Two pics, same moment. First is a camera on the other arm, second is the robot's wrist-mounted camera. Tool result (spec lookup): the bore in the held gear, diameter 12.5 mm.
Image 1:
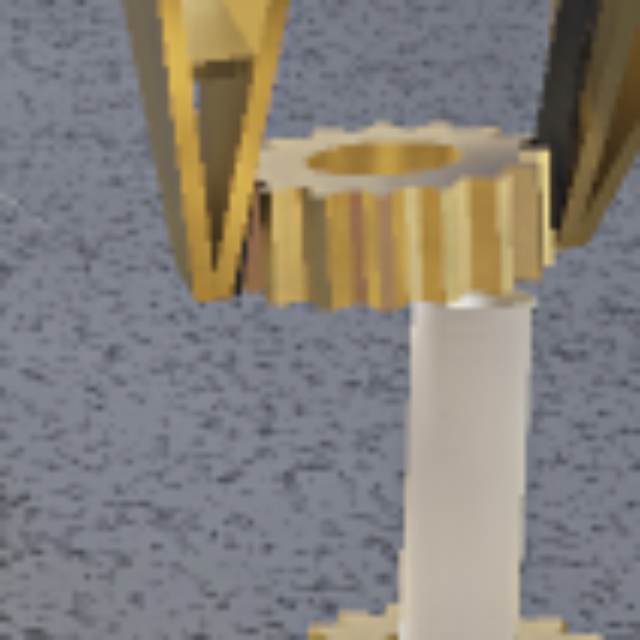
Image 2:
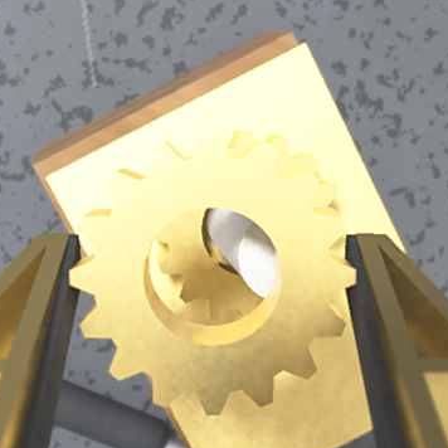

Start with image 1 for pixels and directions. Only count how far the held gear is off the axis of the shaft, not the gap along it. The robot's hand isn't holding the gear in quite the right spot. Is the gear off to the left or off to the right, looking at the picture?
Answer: It's off to the left.
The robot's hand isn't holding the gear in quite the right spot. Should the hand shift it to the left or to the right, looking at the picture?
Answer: It should shift it to the right.
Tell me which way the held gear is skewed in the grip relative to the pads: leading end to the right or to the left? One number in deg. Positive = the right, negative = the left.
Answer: 0
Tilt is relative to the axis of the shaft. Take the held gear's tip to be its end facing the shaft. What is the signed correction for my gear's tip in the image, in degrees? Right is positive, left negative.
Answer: -4°
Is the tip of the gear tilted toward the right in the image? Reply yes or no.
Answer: yes
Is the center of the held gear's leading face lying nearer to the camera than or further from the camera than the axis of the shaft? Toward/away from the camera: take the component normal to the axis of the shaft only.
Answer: Nearer
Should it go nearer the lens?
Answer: No
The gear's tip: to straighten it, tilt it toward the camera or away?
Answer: Toward, by 2°.
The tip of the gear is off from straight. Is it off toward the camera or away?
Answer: away
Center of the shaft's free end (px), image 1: x=473, y=295
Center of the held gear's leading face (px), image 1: x=387, y=270
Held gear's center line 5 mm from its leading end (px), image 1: x=385, y=209
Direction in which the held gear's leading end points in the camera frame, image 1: [0.08, 0.96, 0.27]
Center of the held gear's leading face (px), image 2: x=212, y=263
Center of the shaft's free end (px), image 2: x=284, y=256
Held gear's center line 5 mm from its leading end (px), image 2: x=212, y=270
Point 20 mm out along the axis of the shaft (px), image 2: x=323, y=285
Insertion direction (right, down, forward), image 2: [-0.09, -0.14, 0.99]
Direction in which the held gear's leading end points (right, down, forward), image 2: [0.00, -0.15, 0.99]
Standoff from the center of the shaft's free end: 2.6 mm
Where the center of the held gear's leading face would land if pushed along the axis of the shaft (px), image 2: x=210, y=260
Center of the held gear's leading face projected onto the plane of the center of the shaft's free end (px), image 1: x=386, y=301
